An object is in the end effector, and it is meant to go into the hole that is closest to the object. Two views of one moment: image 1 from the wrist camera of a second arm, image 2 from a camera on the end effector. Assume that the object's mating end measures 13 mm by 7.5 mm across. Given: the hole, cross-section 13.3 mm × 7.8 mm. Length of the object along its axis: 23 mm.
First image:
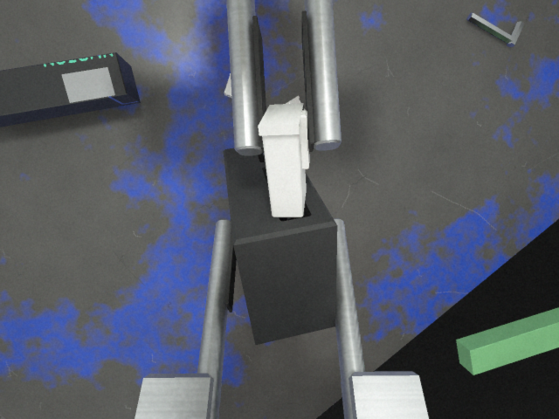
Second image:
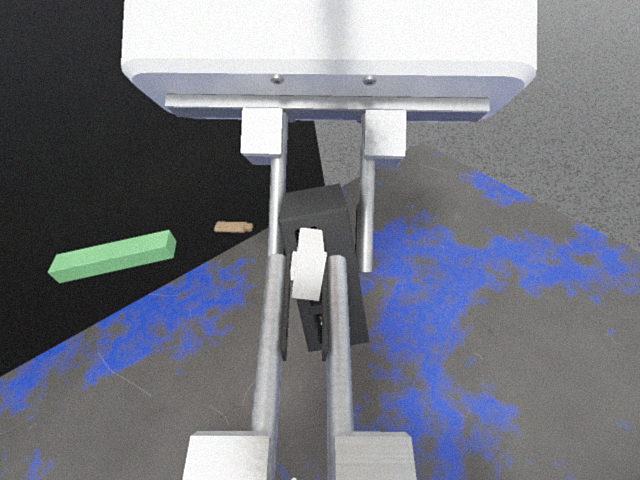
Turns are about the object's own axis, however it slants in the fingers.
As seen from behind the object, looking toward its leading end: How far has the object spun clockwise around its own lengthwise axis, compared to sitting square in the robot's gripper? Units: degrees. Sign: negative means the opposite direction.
6.3
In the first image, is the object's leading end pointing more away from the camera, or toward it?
away
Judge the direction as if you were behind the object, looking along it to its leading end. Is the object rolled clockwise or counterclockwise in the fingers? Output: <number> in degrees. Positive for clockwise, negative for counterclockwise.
6.3
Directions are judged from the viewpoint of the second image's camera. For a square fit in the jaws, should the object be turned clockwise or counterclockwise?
counterclockwise
